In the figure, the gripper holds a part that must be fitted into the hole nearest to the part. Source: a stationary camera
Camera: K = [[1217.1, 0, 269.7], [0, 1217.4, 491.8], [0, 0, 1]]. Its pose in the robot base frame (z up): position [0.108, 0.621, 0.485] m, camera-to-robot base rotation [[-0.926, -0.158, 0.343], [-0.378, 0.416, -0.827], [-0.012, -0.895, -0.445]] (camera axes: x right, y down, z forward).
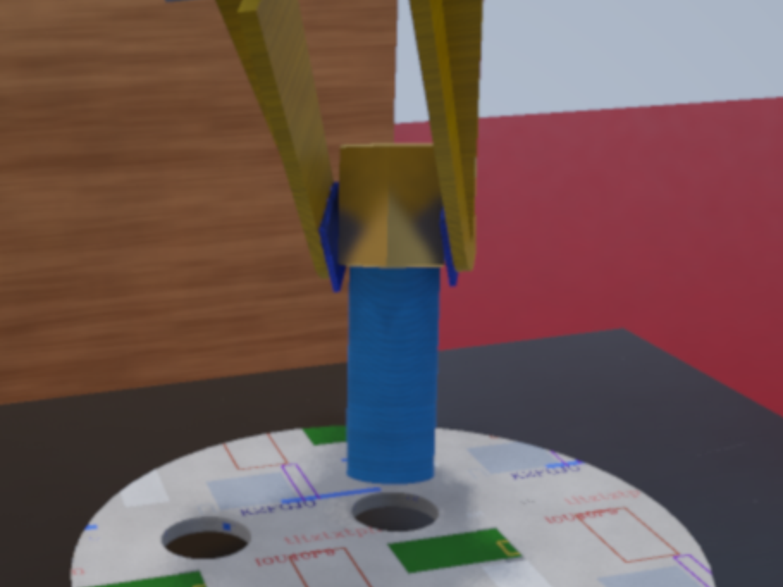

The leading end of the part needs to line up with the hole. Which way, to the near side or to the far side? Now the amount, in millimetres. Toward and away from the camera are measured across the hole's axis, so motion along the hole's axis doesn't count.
0.6 mm to the near side
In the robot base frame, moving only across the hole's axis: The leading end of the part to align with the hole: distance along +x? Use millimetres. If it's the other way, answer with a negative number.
-2.0
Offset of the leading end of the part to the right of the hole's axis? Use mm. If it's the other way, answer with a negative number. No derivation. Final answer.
-1.9
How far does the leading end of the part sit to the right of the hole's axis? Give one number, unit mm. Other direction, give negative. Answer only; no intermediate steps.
-1.9
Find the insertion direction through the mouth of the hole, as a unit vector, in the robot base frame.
[0.00, 0.00, -1.00]
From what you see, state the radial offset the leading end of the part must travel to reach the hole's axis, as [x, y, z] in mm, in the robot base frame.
[-2.0, 0.0, 0.0]
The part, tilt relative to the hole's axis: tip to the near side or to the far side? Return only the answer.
near side
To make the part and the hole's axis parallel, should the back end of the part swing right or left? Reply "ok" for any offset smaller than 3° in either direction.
ok
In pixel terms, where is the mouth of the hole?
(395, 511)
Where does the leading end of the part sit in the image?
(390, 474)
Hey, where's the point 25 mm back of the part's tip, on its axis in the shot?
(392, 392)
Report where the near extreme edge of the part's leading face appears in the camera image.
(389, 484)
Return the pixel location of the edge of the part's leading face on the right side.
(434, 475)
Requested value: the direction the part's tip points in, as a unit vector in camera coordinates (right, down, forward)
[0.00, 0.97, 0.24]
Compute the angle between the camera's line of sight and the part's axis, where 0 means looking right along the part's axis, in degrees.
77
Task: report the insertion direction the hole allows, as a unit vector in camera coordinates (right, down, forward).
[0.01, 0.90, 0.45]
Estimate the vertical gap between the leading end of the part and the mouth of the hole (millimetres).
12.3
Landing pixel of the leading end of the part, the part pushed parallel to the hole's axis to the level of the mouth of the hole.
(388, 510)
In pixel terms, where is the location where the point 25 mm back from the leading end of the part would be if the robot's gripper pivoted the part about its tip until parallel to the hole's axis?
(392, 397)
